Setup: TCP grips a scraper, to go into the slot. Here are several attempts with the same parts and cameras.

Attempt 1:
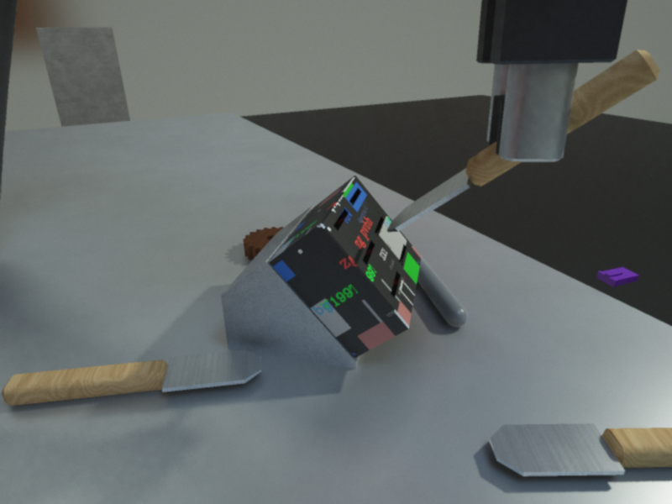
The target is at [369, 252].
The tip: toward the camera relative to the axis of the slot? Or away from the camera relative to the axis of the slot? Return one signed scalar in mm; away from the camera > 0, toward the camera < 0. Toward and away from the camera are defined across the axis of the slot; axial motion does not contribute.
-1.4

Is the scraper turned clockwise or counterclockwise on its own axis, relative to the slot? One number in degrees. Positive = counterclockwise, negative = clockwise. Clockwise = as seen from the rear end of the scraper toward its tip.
0

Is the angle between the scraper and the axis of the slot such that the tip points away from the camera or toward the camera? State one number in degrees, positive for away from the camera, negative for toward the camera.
8

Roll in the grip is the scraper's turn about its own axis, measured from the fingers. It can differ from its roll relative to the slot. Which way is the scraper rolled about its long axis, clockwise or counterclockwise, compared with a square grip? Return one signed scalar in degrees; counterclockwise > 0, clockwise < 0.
0

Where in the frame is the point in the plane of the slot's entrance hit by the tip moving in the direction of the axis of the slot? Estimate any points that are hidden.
[362, 245]

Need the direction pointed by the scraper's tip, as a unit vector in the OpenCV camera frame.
[-0.69, 0.45, 0.57]

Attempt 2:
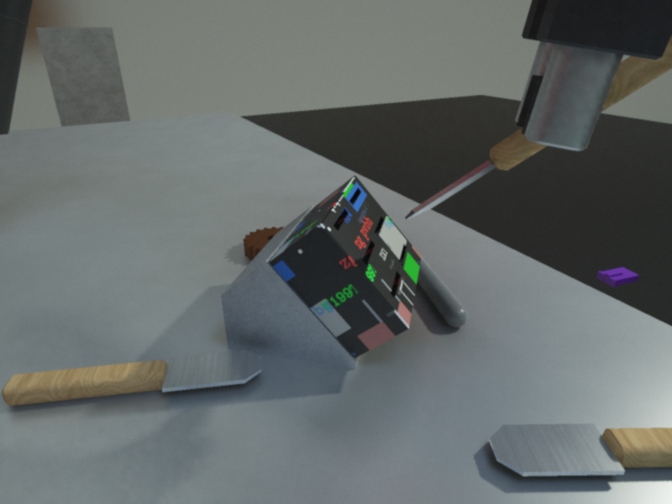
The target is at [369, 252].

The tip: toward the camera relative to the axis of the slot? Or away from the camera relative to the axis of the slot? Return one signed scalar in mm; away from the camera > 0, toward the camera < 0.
-0.8

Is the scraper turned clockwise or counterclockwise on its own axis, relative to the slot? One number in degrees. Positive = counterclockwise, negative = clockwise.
-20

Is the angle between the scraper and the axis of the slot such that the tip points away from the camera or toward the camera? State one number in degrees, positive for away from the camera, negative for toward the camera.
5

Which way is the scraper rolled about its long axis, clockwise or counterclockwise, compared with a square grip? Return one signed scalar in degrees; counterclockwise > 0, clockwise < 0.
-20

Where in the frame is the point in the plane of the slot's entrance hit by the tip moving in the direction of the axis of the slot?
[365, 247]

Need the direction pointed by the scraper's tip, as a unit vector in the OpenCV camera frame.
[-0.71, 0.47, 0.53]

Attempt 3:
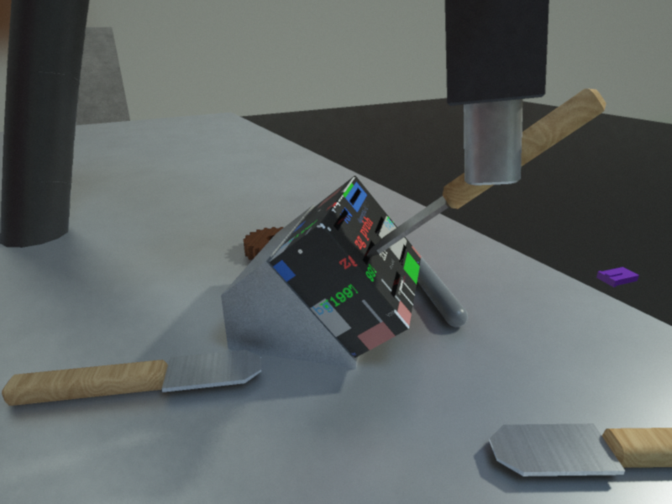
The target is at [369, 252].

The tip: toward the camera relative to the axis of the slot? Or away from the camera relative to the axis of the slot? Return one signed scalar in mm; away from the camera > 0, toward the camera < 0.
-1.8

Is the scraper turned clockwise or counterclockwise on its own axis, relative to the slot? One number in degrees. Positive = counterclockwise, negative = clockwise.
-5

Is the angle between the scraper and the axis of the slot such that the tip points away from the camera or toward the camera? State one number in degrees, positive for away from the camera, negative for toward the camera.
-4

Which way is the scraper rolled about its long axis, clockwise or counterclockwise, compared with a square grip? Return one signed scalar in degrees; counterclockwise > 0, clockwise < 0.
0

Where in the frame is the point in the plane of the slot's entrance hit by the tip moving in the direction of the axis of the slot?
[368, 253]

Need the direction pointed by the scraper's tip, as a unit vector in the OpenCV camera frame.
[-0.75, 0.53, 0.38]

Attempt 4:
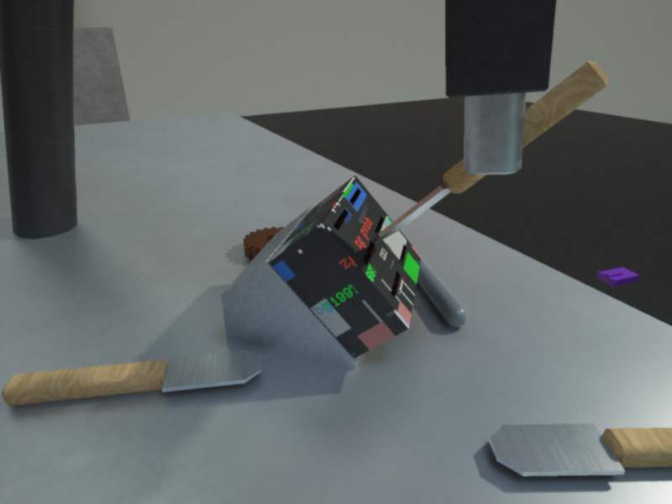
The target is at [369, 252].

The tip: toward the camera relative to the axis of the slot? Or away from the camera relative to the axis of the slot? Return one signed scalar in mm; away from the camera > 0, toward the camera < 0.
5.7

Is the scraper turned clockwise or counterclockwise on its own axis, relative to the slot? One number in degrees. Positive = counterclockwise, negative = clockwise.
-20

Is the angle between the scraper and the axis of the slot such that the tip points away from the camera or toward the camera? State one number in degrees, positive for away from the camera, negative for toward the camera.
5

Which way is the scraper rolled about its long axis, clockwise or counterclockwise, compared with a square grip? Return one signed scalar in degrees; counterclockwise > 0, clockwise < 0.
-20

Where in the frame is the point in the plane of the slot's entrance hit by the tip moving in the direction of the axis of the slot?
[370, 245]

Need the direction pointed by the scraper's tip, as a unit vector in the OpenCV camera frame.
[-0.67, 0.53, 0.52]

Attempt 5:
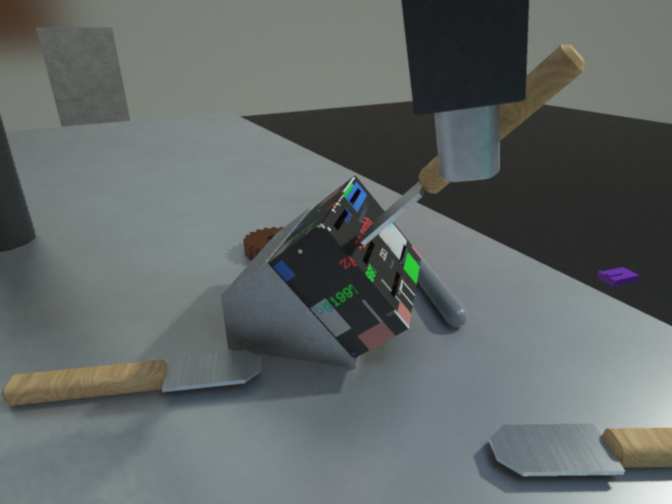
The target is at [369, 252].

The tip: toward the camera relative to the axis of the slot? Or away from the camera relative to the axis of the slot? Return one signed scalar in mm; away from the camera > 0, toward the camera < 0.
-4.3

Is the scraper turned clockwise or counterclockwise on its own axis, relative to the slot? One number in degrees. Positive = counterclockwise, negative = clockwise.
0

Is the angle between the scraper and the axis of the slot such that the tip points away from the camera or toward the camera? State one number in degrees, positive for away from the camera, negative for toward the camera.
11

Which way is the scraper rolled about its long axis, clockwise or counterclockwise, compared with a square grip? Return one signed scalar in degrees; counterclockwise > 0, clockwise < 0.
-12

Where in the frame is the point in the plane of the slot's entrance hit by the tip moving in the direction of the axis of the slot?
[358, 242]

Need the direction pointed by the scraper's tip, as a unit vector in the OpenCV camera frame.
[-0.59, 0.53, 0.61]

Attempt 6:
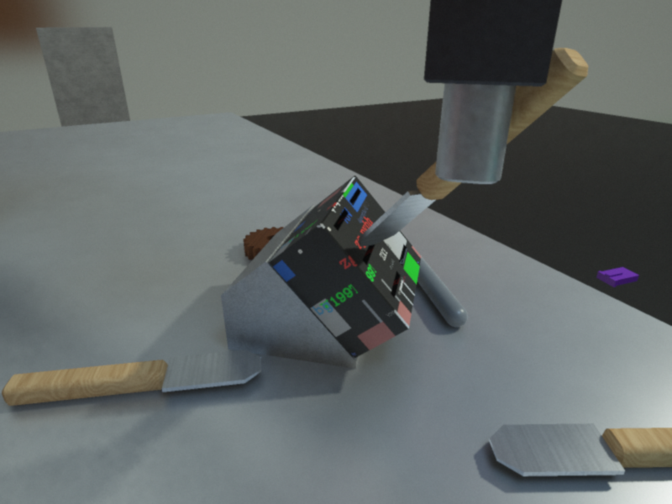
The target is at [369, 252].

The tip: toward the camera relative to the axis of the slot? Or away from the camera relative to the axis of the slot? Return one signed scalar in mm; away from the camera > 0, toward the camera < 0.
-4.0

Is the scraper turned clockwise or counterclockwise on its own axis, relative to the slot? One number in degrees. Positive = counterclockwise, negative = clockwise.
-31

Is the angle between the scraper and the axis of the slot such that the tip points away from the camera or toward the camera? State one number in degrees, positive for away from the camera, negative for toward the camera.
21

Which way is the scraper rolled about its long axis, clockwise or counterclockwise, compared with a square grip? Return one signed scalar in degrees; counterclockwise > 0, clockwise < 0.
-33

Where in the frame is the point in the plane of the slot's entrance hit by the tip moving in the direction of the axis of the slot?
[362, 248]

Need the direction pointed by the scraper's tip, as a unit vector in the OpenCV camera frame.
[-0.49, 0.48, 0.73]

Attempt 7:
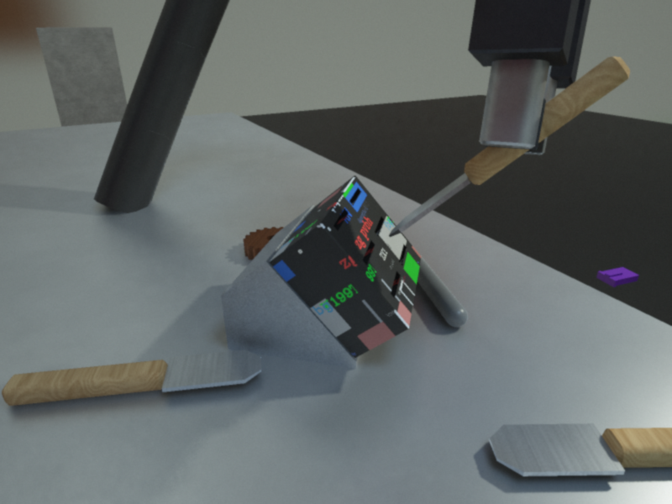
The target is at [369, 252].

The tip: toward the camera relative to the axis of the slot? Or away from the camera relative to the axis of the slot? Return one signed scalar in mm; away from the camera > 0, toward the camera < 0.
4.5

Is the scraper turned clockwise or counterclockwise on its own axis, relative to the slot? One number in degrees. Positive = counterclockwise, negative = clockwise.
-6

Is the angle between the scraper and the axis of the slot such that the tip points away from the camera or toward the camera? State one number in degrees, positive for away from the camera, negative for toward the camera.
-3

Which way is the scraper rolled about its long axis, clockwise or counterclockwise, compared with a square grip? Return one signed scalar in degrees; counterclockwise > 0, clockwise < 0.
18

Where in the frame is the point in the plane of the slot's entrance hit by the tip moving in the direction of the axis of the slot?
[370, 247]

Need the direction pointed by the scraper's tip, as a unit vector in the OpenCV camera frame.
[-0.73, 0.55, 0.40]

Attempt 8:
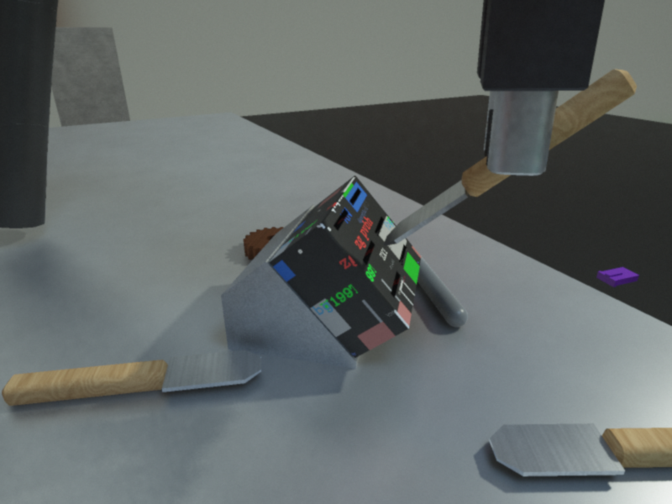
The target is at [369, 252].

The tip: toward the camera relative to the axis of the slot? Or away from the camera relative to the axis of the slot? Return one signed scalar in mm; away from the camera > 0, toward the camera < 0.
0.0

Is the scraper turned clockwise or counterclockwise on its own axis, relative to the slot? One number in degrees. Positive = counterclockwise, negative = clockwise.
0

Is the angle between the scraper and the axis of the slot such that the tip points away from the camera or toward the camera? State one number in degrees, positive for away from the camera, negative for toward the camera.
0

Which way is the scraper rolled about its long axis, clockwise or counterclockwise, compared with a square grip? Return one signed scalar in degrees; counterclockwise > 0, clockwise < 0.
0

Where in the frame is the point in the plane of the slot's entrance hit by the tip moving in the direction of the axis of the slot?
[369, 252]

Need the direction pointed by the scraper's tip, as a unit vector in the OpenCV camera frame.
[-0.73, 0.51, 0.45]
